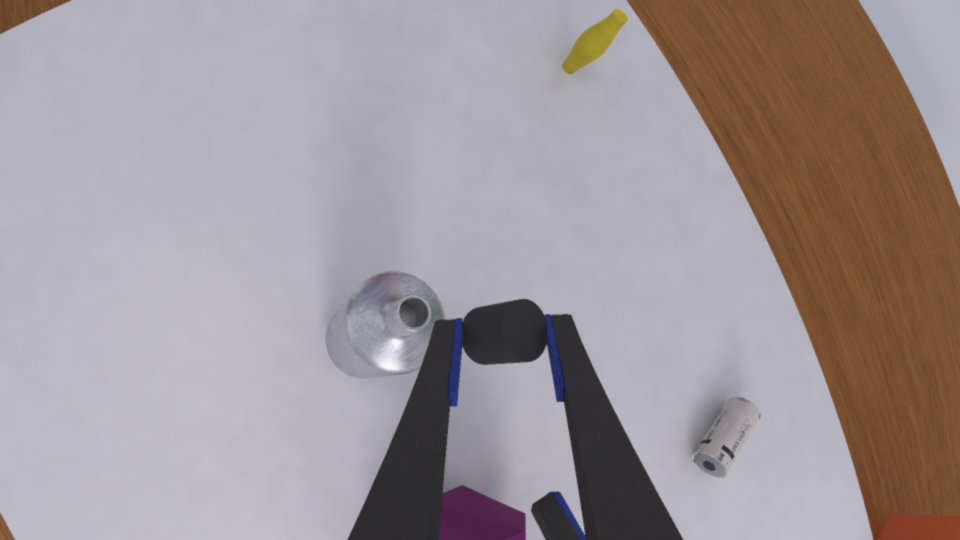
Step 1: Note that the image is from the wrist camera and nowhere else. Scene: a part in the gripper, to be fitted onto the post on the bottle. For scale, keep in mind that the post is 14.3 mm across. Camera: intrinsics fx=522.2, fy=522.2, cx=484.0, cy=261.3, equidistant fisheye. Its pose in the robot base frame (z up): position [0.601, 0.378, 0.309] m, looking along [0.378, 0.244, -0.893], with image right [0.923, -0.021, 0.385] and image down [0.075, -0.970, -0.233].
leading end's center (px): [483, 335]
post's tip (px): [413, 312]
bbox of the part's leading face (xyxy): [459, 307, 504, 364]
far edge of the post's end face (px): [430, 306]
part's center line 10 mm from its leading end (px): [504, 333]
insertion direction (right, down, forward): [-0.38, 0.23, 0.89]
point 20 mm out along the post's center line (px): [428, 304]
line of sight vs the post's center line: 17°
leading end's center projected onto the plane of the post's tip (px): [442, 346]
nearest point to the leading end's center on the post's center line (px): [448, 293]
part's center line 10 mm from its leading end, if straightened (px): [495, 332]
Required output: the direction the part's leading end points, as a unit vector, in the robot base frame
[-0.30, 0.01, -0.95]
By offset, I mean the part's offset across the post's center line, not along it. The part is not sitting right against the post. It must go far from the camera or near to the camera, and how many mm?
Near to the camera, by 5.6 mm.
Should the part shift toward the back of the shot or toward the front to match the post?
Toward the front
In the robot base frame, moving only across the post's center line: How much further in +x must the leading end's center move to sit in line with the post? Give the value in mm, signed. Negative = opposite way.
-11.4
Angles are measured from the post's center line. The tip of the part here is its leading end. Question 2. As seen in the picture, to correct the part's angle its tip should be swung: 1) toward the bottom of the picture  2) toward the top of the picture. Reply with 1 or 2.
1
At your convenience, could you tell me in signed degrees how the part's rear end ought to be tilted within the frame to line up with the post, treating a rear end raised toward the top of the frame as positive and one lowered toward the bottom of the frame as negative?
+7°
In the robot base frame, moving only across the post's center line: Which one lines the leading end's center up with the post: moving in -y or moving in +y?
+y
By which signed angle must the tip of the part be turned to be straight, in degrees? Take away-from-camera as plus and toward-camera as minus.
+16°
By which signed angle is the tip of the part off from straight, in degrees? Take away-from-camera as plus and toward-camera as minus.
-16°
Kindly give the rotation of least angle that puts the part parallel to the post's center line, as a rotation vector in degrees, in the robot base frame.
[-1, -17, 0]
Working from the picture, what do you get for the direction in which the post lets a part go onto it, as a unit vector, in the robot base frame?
[0.00, 0.00, -1.00]
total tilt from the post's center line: 17°
